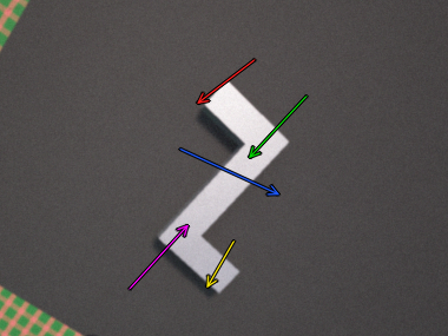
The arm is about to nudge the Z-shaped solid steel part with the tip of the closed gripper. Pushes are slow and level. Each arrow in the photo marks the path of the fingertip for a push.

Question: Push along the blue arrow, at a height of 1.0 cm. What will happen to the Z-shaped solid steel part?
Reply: It slides, and turns clockwise by about 35° (seen from above).
